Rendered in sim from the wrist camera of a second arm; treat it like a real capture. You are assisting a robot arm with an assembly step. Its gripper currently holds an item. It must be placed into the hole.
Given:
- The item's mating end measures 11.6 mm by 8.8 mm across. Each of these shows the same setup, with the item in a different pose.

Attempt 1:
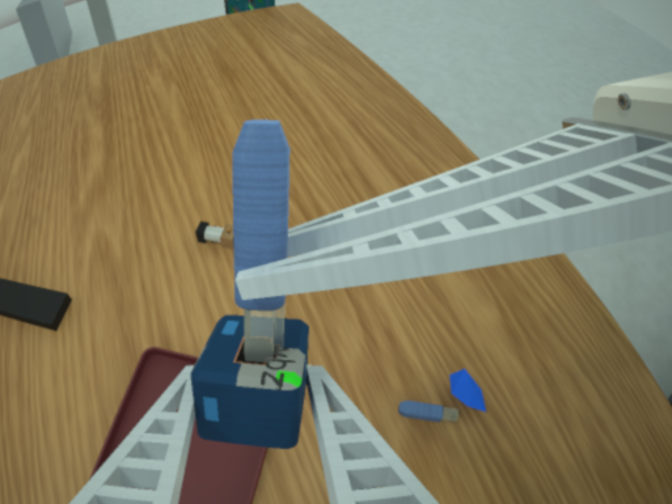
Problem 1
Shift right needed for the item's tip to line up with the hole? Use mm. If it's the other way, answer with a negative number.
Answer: -1.7
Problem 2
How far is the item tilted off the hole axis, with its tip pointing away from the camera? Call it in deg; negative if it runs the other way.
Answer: 2
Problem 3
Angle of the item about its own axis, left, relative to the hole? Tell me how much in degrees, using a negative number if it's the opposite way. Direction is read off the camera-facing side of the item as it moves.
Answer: -4
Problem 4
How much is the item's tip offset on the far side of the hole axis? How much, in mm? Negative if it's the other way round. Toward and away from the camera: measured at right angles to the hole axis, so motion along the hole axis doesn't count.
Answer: -0.3
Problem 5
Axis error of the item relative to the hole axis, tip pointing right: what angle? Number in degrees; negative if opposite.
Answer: -1

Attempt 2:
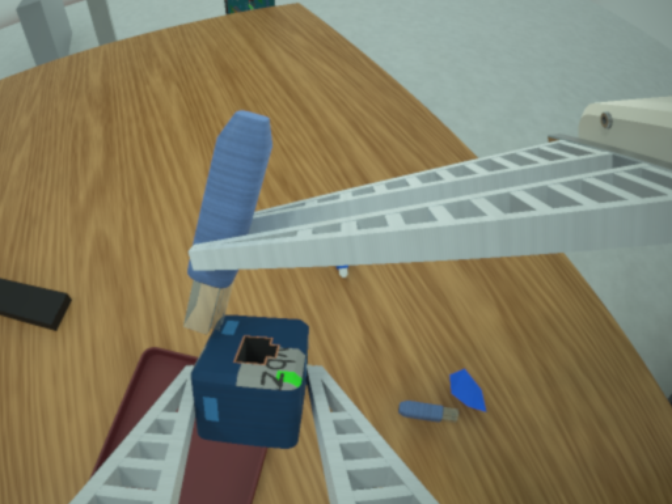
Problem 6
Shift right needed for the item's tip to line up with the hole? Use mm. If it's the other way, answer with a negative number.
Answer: 13.2
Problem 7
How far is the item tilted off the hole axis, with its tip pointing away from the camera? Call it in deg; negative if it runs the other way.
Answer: 7
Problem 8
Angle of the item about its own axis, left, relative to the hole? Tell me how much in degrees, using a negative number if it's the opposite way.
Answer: 0
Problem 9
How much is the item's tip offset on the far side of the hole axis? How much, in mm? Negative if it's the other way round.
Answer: 10.3
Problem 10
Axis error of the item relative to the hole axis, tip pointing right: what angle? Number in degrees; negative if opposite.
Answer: -15

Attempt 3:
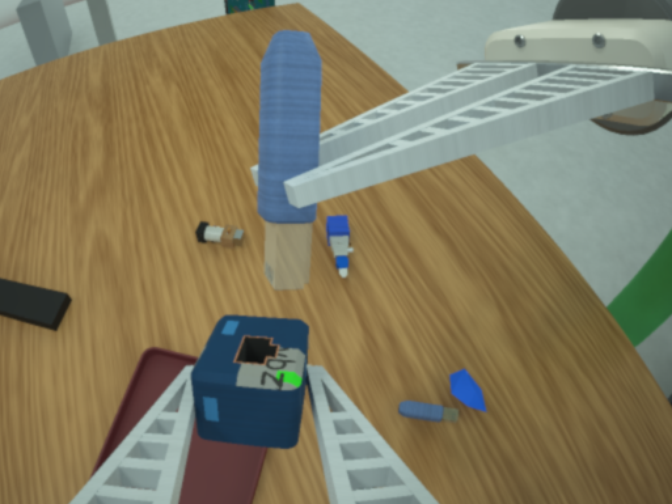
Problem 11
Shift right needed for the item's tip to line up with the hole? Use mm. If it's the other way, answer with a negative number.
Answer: -7.1
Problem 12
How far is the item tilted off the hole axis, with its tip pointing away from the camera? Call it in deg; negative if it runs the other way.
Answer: -5
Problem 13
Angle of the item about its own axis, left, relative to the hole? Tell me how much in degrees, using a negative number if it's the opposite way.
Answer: -20
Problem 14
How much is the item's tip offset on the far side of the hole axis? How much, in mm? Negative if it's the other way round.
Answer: -1.3
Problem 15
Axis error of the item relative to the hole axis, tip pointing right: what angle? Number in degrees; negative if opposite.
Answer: -2

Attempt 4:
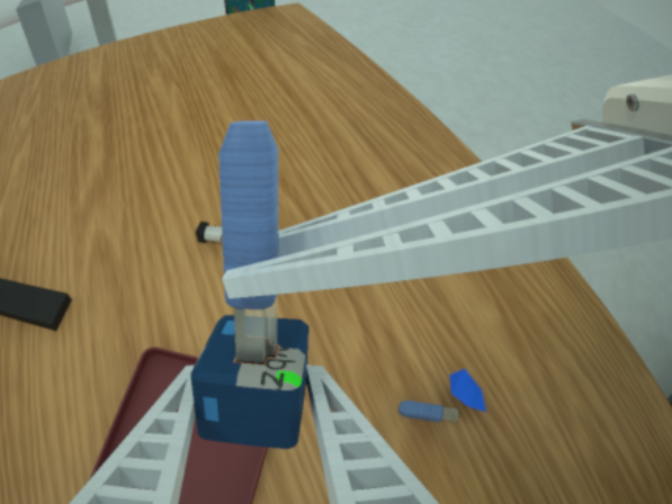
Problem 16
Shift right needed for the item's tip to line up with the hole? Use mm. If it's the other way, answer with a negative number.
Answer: 0.0
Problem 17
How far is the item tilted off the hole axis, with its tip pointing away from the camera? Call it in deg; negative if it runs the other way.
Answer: 0
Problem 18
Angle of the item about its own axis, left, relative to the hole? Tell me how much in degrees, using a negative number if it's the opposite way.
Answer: 0
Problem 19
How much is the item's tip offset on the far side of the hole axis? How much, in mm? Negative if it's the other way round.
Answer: 0.0
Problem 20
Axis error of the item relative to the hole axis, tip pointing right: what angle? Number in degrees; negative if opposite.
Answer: 0
